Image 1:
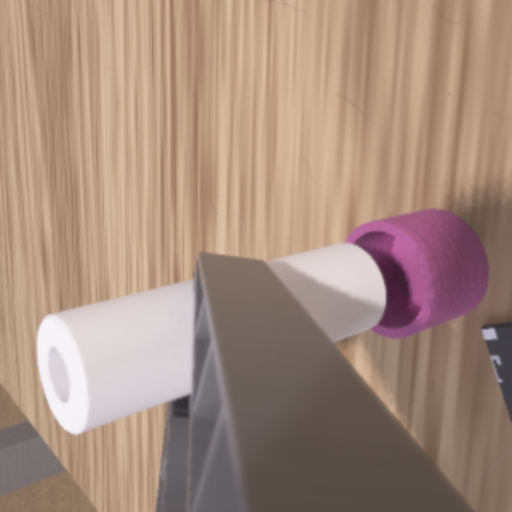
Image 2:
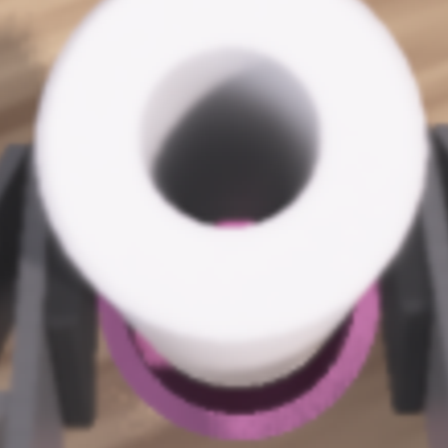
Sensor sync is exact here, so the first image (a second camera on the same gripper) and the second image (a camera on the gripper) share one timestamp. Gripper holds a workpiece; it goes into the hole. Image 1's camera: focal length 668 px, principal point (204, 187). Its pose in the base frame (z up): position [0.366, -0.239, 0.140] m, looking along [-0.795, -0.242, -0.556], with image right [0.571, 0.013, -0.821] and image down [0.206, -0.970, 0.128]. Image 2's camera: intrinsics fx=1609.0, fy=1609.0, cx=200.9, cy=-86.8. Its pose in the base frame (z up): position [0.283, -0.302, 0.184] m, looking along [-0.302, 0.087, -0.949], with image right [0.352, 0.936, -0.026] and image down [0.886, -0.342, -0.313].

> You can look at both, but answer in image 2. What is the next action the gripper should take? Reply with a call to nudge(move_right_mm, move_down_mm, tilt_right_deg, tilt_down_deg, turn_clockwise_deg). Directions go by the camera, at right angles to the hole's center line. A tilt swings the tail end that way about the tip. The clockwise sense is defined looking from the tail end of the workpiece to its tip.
nudge(0.1, 0.9, 0, 0, 0)

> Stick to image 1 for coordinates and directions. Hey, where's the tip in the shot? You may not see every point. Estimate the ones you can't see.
(350, 286)

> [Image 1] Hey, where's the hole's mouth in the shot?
(383, 279)

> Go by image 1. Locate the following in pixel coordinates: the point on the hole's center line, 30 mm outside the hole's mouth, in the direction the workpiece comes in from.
(286, 309)

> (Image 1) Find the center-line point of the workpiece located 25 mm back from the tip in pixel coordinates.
(266, 312)

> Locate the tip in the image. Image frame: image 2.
(236, 273)

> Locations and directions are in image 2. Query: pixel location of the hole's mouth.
(238, 292)

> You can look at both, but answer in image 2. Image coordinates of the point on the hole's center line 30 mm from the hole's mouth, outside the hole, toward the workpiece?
(236, 259)

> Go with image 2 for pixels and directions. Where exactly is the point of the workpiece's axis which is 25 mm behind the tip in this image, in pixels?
(235, 241)

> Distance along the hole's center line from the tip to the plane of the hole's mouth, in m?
0.0100 m

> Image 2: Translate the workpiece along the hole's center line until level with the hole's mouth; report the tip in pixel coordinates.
(237, 283)

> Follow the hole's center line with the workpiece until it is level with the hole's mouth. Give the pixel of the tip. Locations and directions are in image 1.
(380, 278)
